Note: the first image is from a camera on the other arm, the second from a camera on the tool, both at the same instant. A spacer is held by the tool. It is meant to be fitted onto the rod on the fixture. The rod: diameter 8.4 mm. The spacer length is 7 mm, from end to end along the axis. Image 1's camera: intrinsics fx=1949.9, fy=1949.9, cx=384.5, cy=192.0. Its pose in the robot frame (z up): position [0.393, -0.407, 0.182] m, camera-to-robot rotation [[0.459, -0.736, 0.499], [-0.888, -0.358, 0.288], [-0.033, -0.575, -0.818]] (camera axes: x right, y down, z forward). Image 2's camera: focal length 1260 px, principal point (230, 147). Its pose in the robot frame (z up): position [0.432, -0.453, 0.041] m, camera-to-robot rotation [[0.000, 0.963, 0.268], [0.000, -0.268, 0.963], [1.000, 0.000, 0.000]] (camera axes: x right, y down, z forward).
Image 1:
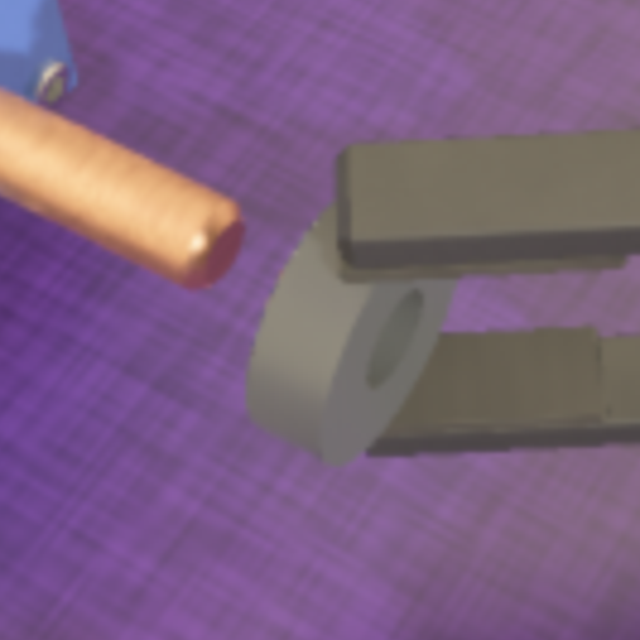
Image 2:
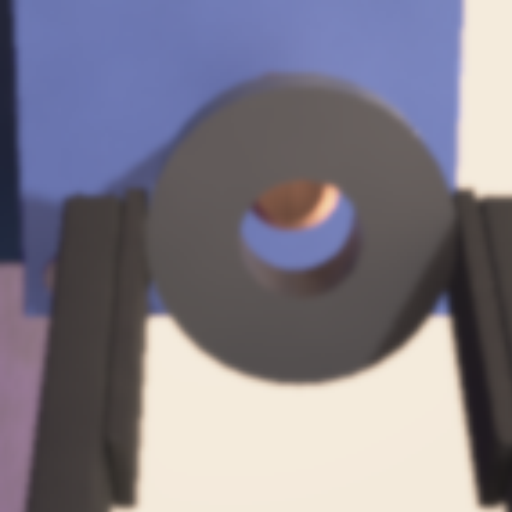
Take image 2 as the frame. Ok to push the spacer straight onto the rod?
Yes. It's lined up and straight, so slide it straight on.
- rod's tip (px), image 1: (224, 252)
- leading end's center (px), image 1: (319, 301)
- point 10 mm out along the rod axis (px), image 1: (325, 302)
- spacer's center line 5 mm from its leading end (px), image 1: (371, 327)
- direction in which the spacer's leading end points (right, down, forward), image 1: [-0.86, -0.40, 0.32]
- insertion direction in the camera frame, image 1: [-0.86, -0.40, 0.32]
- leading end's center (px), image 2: (295, 214)
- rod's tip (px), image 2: (290, 187)
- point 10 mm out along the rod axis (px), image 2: (296, 218)
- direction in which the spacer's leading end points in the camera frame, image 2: [-0.01, -0.21, 0.98]
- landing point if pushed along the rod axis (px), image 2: (290, 185)
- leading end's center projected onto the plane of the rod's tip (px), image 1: (223, 254)
